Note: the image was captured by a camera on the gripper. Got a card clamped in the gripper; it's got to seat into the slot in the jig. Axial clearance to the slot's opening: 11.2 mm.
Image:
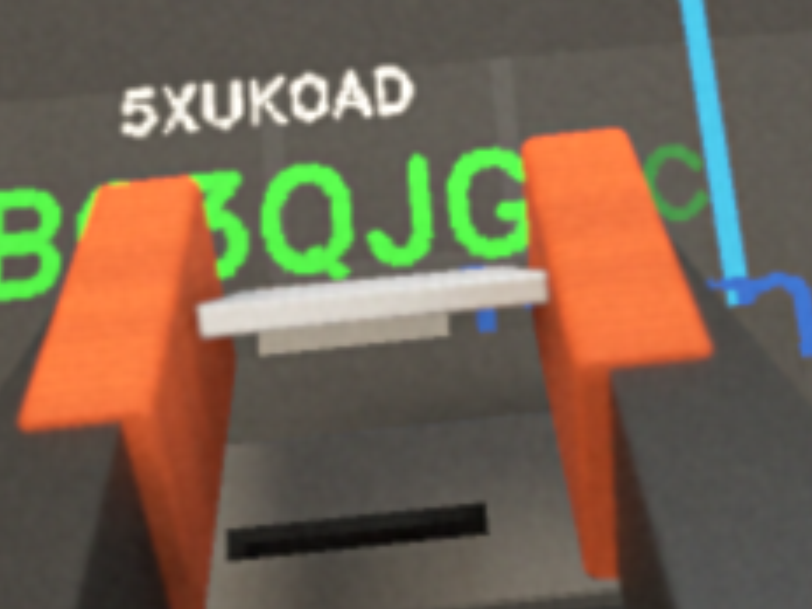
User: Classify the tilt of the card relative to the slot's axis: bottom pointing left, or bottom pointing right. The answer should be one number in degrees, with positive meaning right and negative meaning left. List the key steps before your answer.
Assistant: Bottom at (372, 291)
30 mm back along its center line: (374, 303)
If it were straight, that would be at (342, 172)
The difference has a component of 31.6 px right
At about 14.15 px/mm, that's 31.6 / 14.15 = 2.2 mm
Its top leans asin(2.2 / 30) = 4° that way, so its bottom points left
=> -4

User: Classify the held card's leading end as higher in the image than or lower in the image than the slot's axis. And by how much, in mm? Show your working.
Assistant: Bottom at (372, 291), slot at (356, 532)
Gap along the axis ≈ 11.2 mm
Pushed straight in, it lands at (380, 322)
Its miss has a component of 209.2 px up in the image
Scale that way ≈ 10.19 px/mm
Offset = 209.2 / 10.19 = 20.5 mm
=> Higher, 20.5 mm

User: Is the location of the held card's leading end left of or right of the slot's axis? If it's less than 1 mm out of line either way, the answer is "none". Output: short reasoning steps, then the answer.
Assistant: Bottom at (372, 291), slot at (356, 532)
Gap along the axis ≈ 11.2 mm
Pushed straight in, it lands at (380, 322)
Its miss has a component of 21.3 px right
Scale that way ≈ 10.25 px/mm
Offset = 21.3 / 10.25 = 2.1 mm
=> Right

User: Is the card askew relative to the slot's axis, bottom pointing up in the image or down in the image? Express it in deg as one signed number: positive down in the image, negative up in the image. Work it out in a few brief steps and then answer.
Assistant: Bottom at (372, 291)
30 mm back along its center line: (374, 303)
If it were straight, that would be at (342, 172)
The difference has a component of 124.8 px down in the image
At about 13.45 px/mm, that's 124.8 / 13.45 = 9.3 mm
Its top leans asin(9.3 / 30) = 18° that way, so its bottom points up in the image
=> -18
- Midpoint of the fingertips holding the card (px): (373, 257)
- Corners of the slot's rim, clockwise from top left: (224, 529), (485, 501), (489, 534), (226, 562)
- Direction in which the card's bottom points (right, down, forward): [-0.04, 0.01, 1.00]
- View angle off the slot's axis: 8°
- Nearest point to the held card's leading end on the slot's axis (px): (346, 517)
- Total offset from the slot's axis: 20.6 mm
